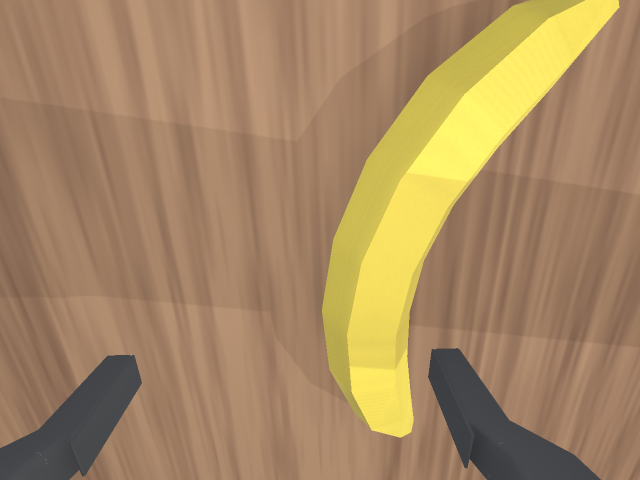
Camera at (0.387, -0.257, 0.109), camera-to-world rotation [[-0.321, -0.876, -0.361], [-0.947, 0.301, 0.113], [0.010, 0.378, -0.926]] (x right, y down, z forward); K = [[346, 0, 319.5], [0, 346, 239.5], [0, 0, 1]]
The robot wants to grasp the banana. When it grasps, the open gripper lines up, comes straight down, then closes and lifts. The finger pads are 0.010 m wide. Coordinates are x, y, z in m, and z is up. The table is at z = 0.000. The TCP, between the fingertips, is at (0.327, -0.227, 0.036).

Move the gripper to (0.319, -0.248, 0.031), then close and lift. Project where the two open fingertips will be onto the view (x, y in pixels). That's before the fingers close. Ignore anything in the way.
(228, 360) and (505, 354)

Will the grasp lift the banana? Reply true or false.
false

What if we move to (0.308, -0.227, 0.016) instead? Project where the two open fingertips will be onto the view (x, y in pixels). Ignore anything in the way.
(195, 370) and (424, 365)

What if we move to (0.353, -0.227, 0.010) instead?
(136, 249) and (387, 244)

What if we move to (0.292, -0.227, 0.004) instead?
(223, 378) and (422, 374)
